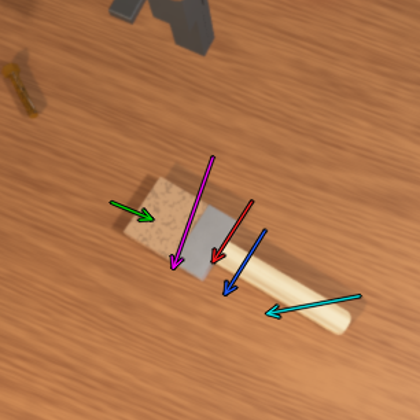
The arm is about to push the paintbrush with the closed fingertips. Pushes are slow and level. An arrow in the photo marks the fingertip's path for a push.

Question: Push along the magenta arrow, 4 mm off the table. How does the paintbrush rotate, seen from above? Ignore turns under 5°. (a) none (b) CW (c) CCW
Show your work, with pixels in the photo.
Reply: The push goes from (212, 157) to (173, 268).
In the photo, it goes mostly down.
The center of mass is at (220, 251).
The push's line passes left of the center of mass.
Pushing down, left of the center of mass, turns it counterclockwise.
Answer: c
